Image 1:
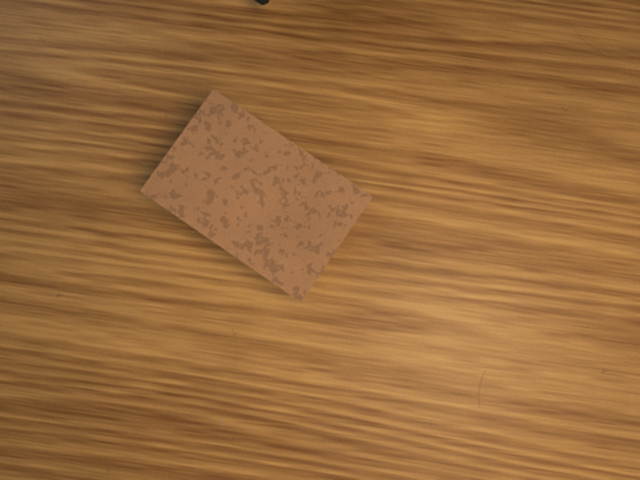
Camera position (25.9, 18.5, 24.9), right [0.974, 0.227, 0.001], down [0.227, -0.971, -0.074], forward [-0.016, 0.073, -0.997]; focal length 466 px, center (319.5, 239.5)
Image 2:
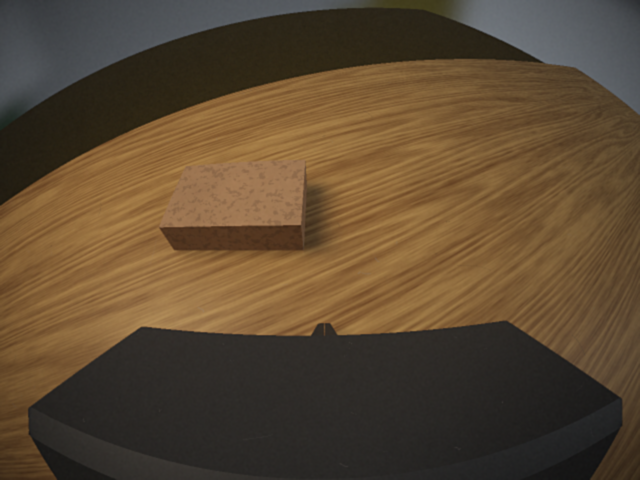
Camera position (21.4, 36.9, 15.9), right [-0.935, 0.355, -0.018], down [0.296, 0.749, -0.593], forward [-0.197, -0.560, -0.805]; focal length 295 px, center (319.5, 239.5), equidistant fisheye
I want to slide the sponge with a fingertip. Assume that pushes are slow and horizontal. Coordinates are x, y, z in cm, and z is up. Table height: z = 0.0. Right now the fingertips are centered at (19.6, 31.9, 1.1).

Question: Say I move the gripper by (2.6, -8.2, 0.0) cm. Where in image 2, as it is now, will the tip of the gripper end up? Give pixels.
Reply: (243, 227)

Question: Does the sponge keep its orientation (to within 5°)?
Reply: Yes

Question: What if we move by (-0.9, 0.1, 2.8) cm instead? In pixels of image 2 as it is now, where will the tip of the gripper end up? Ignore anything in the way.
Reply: (342, 299)

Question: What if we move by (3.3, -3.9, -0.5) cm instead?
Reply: (249, 289)

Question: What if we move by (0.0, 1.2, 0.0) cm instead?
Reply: (332, 346)

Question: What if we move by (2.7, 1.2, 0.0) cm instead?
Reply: (282, 363)

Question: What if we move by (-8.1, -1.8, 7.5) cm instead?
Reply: (475, 158)
